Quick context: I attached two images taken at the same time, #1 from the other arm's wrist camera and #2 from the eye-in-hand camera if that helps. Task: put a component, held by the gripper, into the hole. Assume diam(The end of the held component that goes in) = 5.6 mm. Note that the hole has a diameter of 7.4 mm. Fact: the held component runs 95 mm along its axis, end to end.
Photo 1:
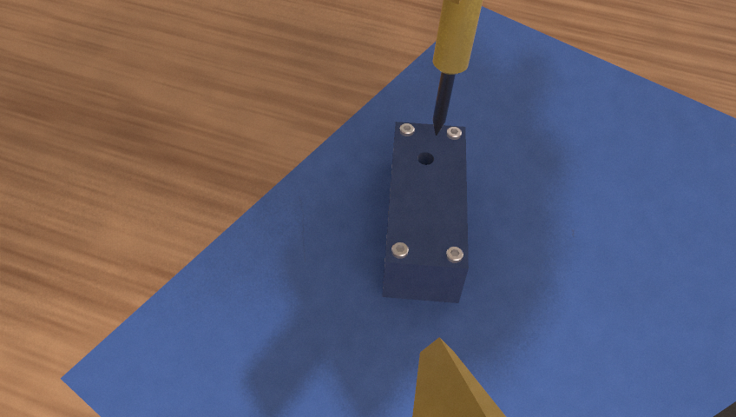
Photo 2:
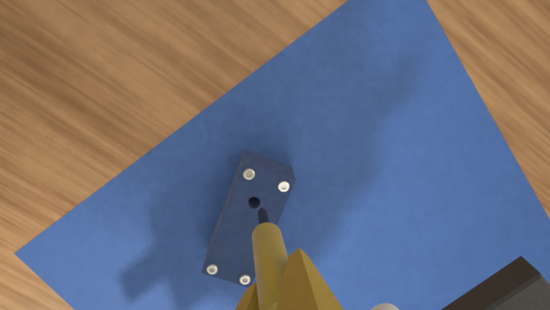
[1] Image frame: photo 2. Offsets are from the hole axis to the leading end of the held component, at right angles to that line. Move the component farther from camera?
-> Yes
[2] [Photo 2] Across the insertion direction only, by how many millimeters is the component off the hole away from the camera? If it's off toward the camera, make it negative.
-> -2.0 mm
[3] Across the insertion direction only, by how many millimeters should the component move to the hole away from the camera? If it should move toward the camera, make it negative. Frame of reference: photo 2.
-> +2.0 mm
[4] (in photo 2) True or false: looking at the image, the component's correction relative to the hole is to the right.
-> False
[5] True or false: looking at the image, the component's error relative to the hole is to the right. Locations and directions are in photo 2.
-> True
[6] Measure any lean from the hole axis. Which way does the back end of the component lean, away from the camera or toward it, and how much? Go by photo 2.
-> Toward the camera, 4 degrees.
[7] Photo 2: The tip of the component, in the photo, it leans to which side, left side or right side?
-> left
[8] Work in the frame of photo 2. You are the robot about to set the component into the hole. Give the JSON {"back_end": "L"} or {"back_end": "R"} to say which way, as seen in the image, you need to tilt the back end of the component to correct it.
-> {"back_end": "L"}
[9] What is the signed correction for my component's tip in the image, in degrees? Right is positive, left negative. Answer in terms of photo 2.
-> 4°
